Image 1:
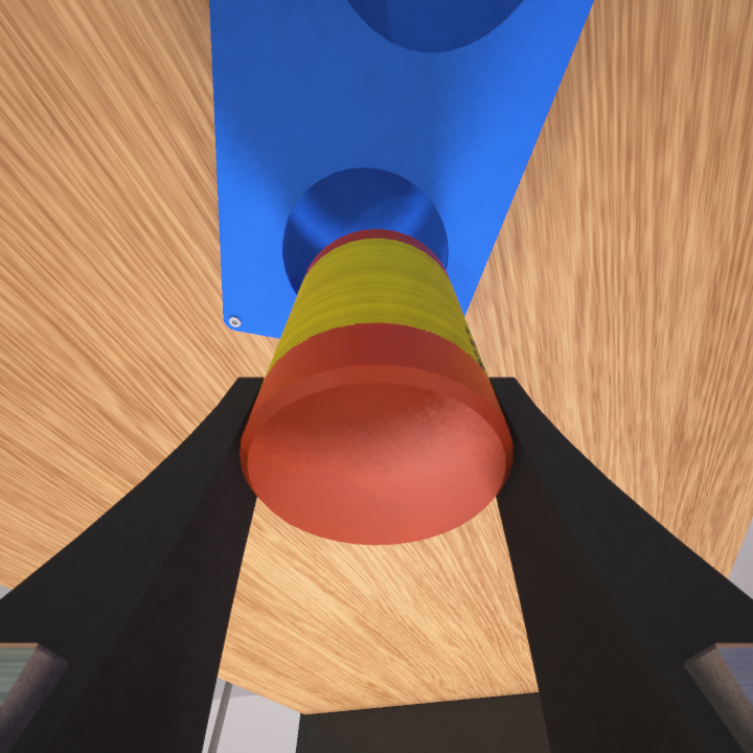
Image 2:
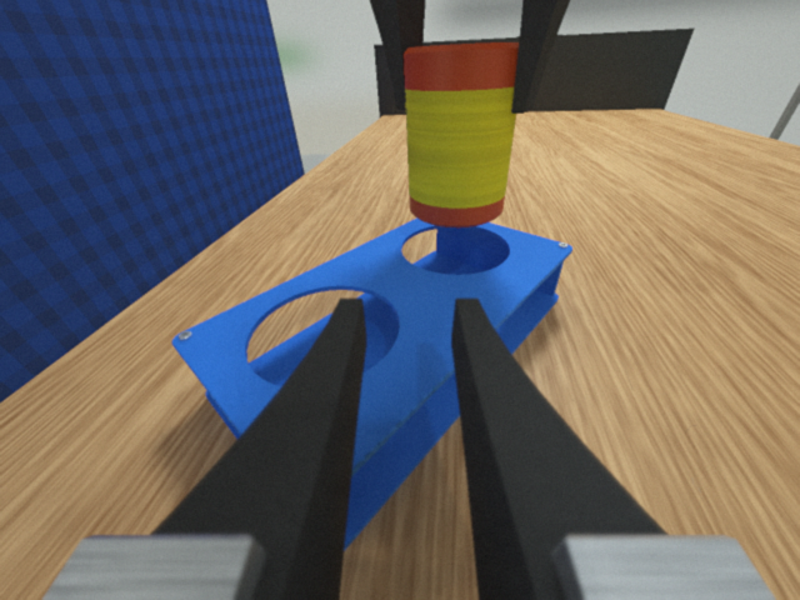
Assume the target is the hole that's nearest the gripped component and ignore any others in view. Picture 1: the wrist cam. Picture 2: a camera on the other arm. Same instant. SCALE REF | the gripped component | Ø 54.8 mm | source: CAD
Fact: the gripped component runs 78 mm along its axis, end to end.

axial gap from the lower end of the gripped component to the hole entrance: 18.7 mm
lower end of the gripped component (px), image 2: [455, 210]
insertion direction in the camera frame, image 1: [0.00, -0.61, 0.79]
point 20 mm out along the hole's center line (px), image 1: [364, 282]
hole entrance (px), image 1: [365, 261]
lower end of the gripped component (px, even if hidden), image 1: [376, 304]
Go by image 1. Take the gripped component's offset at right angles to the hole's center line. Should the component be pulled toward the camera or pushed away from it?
pulled
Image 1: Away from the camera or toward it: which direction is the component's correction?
Toward the camera.
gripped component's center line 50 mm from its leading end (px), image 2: [460, 114]
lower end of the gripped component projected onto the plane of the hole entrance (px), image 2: [454, 238]
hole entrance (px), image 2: [454, 246]
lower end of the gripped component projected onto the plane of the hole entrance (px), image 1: [376, 283]
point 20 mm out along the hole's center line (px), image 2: [456, 214]
